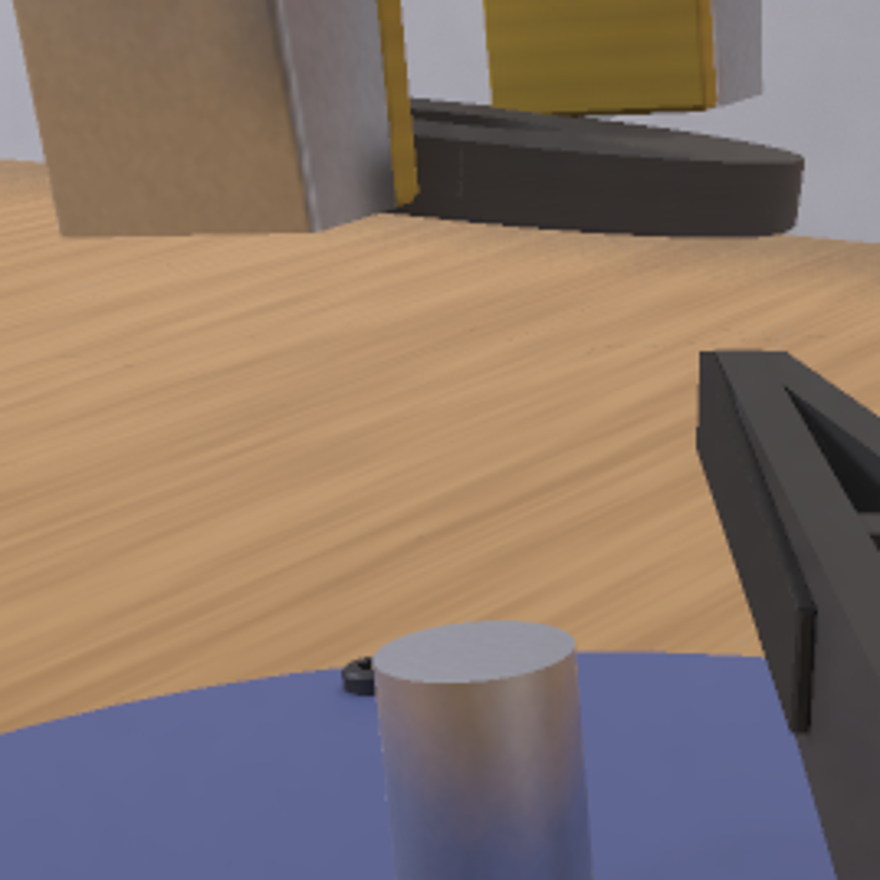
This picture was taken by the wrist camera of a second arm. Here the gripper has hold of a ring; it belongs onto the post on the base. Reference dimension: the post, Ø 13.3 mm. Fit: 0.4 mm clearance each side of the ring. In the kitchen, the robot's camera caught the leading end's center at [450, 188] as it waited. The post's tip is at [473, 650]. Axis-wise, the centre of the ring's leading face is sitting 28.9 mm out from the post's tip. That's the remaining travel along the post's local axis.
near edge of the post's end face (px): [476, 681]
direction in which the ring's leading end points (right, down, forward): [-0.10, 0.97, 0.22]
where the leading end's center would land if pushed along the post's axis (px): [487, 602]

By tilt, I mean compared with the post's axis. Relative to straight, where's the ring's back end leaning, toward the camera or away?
It's leaning away from the camera.

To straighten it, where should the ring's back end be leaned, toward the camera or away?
It should be leaned toward the camera.

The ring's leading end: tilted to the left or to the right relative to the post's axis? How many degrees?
left, 11.3°

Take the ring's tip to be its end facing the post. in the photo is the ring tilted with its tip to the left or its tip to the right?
left

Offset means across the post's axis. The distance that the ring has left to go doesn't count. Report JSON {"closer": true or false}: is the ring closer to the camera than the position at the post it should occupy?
{"closer": false}

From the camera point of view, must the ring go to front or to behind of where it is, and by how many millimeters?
To front, 11.1 mm

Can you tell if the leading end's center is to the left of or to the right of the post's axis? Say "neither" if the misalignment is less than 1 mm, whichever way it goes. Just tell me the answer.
right
